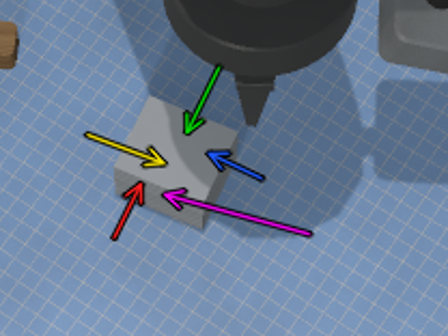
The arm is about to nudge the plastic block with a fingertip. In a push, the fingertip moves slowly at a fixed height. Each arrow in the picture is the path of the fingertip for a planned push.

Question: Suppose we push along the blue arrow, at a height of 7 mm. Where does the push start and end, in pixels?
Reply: From (261, 178) to (209, 153)

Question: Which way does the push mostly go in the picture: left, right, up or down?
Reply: left

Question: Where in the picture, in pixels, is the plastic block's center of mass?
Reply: (176, 162)

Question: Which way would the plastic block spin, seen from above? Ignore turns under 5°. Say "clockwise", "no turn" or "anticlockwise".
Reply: anticlockwise
